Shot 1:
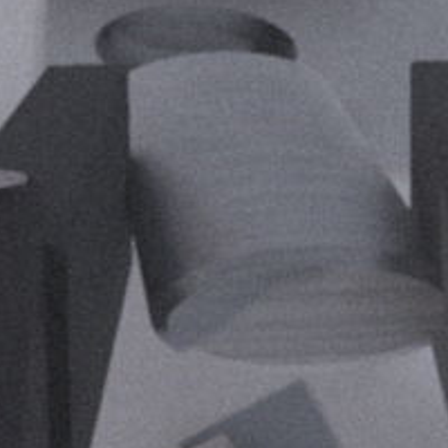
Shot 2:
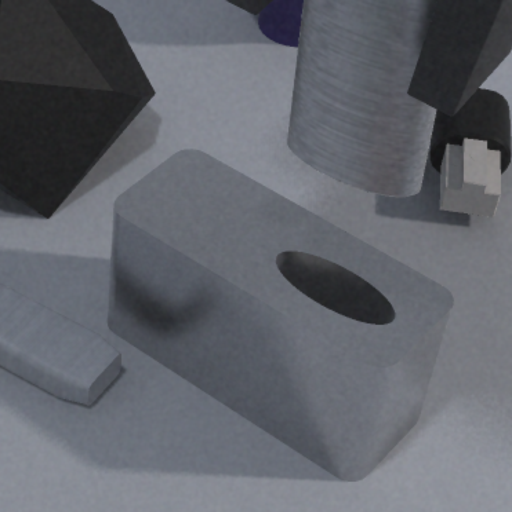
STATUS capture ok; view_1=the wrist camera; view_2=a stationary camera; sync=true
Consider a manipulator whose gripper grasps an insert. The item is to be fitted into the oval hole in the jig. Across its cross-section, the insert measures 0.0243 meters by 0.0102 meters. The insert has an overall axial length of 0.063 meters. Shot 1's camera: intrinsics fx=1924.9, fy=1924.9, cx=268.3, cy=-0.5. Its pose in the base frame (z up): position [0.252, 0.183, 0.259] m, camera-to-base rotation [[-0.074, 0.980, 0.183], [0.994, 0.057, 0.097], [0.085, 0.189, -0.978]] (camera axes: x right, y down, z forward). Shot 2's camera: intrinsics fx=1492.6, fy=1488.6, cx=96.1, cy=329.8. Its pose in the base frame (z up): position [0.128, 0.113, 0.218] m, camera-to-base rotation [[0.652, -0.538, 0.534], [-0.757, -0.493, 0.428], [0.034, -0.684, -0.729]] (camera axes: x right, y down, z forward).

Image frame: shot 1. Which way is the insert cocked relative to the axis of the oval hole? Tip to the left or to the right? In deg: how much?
3 deg left
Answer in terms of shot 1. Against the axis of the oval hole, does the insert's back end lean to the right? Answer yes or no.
yes
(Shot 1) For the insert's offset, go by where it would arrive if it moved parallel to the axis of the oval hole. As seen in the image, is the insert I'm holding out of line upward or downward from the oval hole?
upward
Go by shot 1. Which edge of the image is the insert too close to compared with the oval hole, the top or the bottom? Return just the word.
top
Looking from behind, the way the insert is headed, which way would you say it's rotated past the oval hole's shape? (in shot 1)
Counterclockwise.
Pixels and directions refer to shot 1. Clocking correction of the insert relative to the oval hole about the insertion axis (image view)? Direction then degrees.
CW 4 deg
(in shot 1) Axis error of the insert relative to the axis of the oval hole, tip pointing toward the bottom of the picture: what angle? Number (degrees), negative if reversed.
-2
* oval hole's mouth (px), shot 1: (196, 48)
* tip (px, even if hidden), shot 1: (217, 95)
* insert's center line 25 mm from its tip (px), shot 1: (247, 165)
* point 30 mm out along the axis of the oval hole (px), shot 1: (210, 109)
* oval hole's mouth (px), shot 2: (334, 286)
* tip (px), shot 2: (351, 170)
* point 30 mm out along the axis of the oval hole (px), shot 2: (362, 157)
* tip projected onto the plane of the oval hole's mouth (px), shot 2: (327, 287)
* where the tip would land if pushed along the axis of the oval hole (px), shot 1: (204, 42)
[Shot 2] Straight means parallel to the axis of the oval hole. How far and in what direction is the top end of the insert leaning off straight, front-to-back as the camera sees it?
3° away from the camera
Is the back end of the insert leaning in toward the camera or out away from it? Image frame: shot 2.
away
